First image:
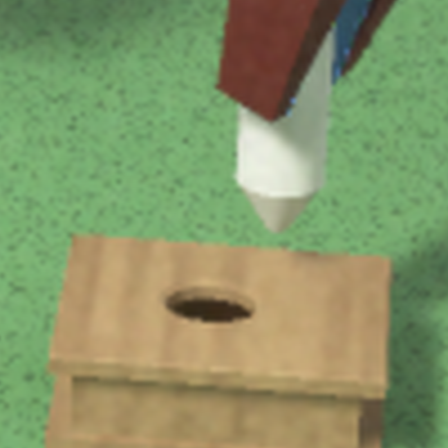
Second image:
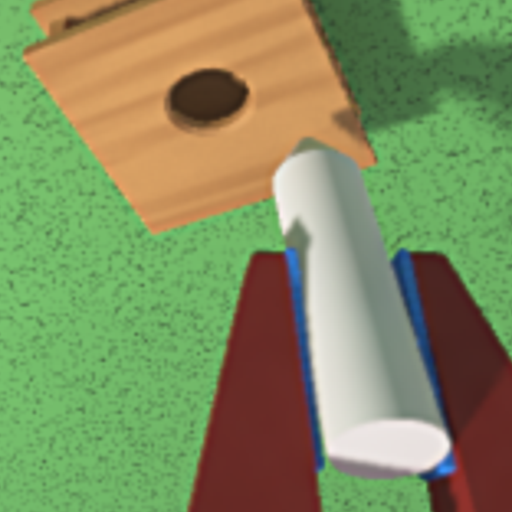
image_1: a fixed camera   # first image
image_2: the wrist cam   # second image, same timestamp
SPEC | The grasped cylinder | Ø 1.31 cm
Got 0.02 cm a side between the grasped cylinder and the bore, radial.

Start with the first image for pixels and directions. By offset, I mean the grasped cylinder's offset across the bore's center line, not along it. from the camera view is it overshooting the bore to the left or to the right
to the right

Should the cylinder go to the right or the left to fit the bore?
It should go to the left.

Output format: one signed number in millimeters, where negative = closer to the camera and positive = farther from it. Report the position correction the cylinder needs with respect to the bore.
-12

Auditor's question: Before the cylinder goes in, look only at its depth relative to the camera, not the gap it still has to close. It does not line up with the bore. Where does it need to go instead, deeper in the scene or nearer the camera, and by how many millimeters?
Nearer the camera, 12 mm

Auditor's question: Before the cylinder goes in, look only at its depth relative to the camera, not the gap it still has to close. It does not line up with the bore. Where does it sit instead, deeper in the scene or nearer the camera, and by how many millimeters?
Deeper in the scene, 12 mm
